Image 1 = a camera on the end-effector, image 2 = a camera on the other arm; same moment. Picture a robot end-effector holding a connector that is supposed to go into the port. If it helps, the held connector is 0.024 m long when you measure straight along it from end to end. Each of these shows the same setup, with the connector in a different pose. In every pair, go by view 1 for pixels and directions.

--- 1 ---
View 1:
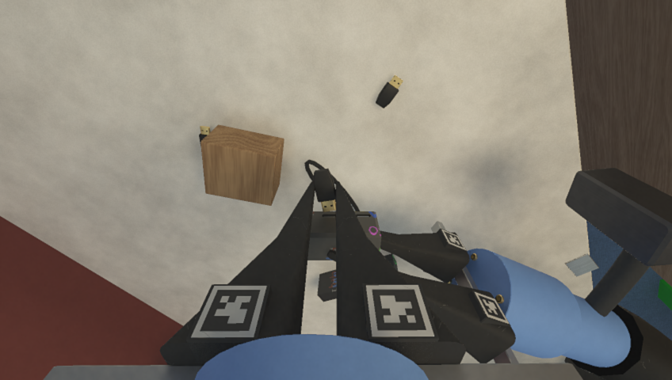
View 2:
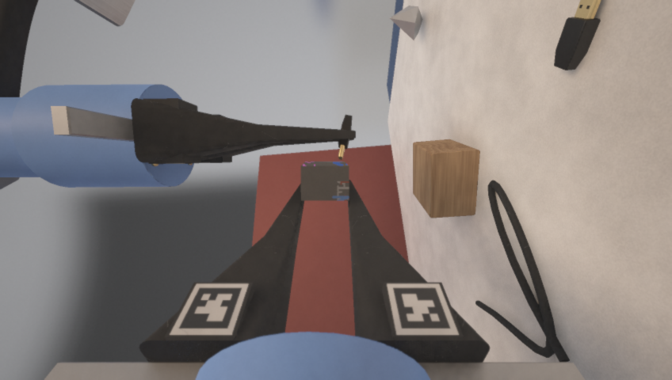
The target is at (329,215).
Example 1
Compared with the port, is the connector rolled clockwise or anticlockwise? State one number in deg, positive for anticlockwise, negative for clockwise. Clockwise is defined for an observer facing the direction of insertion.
-3

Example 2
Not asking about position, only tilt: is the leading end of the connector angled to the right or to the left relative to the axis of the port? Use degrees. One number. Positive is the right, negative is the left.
11
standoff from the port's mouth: 2.0 mm

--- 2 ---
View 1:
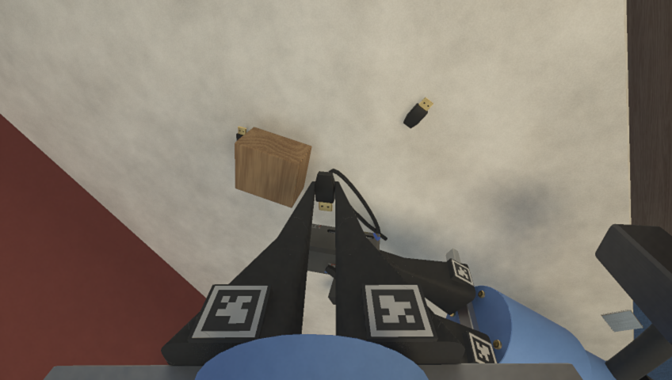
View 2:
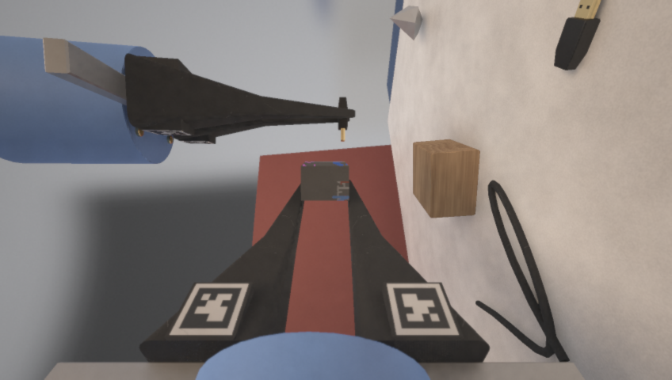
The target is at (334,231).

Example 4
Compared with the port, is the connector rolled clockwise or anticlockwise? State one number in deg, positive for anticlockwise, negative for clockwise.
-1

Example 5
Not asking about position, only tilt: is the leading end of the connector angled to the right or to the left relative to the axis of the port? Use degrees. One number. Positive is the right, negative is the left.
2
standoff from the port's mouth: 12.1 mm

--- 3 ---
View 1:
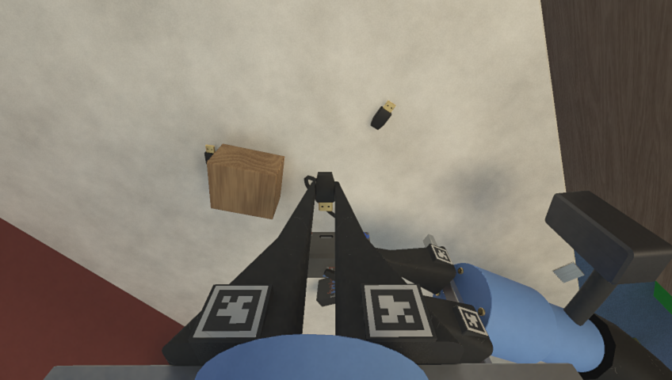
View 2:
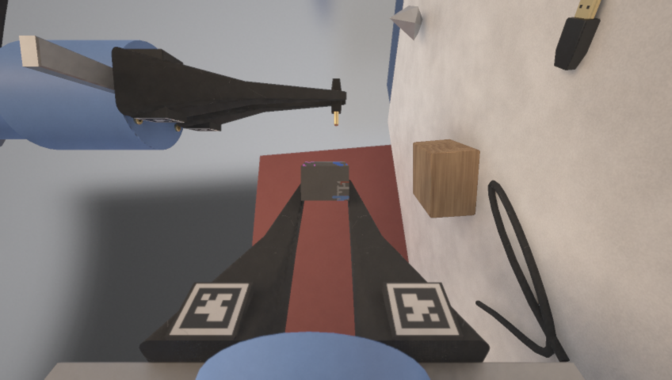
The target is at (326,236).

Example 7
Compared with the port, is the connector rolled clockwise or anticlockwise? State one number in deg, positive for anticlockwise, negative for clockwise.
0

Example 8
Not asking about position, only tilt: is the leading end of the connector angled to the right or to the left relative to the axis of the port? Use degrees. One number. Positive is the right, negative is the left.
0
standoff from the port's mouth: 20.5 mm

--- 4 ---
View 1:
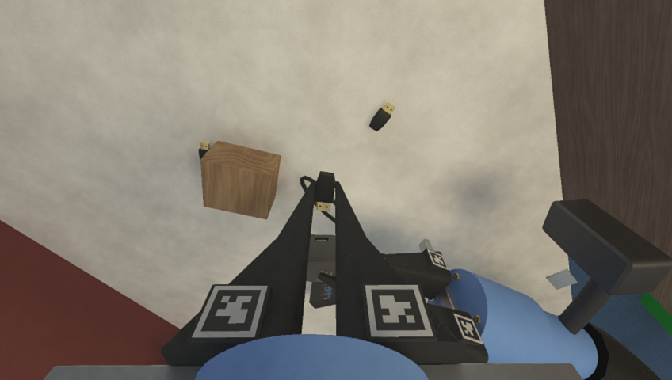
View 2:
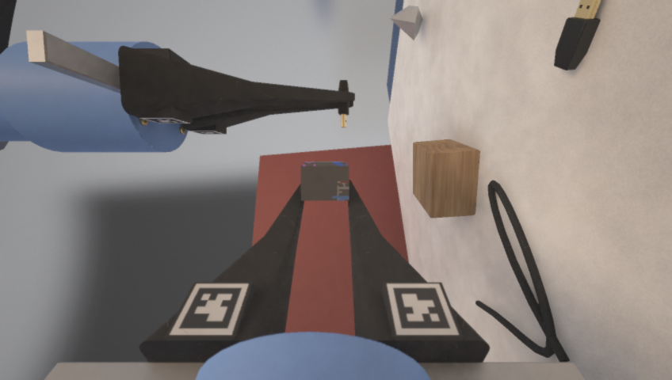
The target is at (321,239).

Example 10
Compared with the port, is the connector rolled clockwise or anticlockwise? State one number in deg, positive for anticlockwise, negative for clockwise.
-5

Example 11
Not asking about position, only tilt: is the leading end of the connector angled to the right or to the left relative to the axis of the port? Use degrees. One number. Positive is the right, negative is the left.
-4
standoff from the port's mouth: 19.2 mm

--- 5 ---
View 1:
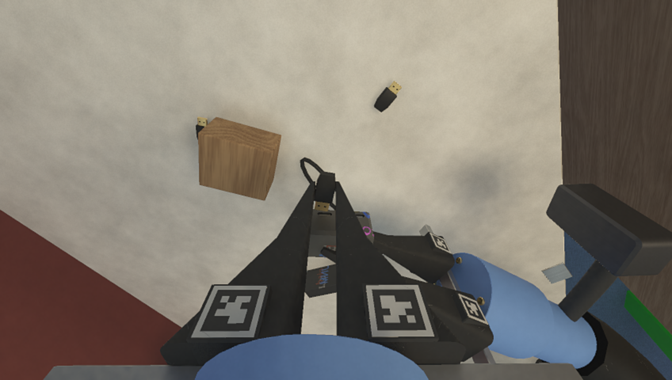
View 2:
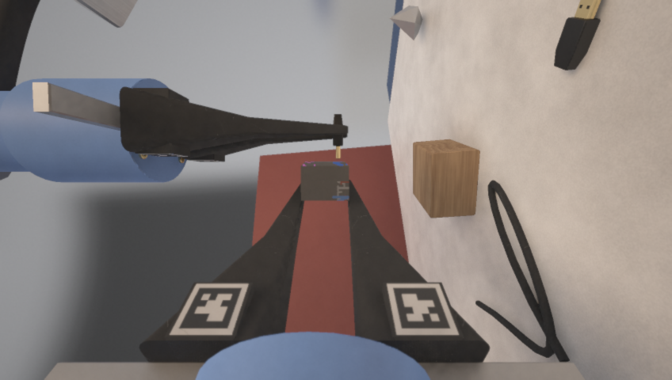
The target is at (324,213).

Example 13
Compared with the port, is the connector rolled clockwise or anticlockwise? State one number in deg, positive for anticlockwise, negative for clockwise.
0

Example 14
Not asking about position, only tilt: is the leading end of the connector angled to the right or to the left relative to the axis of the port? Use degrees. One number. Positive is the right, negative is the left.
-6
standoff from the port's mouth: 2.2 mm

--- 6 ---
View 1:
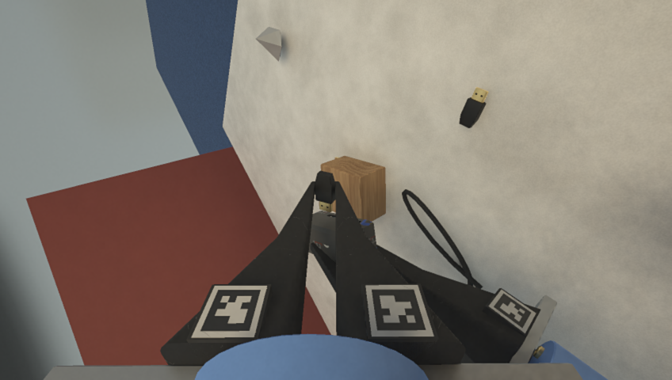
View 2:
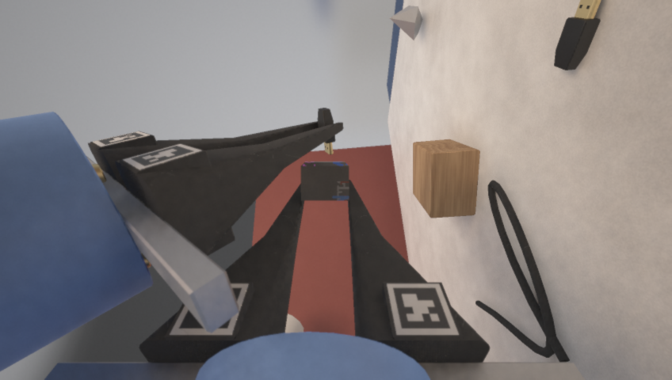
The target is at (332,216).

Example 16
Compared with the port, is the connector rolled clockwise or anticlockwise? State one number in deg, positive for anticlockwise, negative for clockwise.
23

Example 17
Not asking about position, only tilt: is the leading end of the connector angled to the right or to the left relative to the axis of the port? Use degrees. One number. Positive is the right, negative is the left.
-7
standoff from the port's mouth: 5.1 mm
